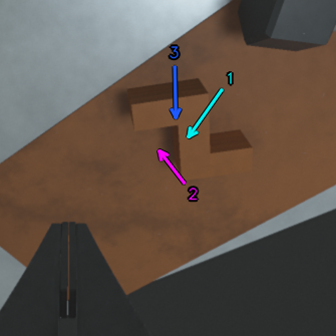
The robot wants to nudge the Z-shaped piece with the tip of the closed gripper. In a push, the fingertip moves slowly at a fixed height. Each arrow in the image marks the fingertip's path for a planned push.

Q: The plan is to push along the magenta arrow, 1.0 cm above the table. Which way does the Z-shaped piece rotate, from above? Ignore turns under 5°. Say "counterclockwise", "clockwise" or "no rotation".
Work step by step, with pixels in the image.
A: The push goes from [184, 182] to [159, 150].
In the image, it goes mostly up.
The center of mass is at [189, 130].
The push's line passes left of the center of mass.
Pushing up, left of the center of mass, turns it clockwise.
Answer: clockwise
